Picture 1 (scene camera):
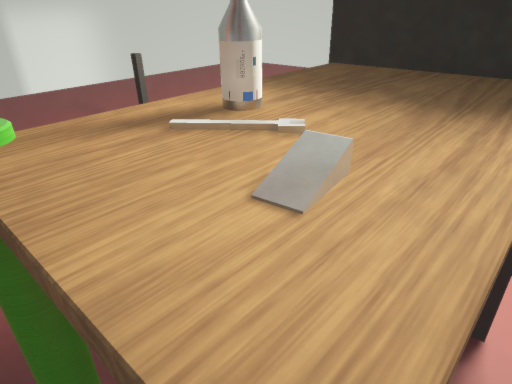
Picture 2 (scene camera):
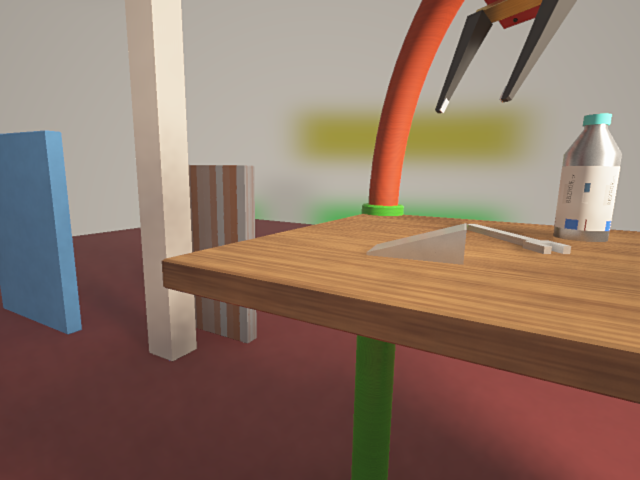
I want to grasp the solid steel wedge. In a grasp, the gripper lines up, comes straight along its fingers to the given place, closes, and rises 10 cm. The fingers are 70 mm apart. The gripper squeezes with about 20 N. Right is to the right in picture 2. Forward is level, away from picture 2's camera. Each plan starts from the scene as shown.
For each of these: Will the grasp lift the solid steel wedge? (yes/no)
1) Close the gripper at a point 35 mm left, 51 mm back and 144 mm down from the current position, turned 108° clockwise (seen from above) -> no
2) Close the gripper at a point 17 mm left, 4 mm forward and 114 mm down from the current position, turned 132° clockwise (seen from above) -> no
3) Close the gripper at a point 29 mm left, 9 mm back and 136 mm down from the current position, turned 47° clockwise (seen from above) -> yes
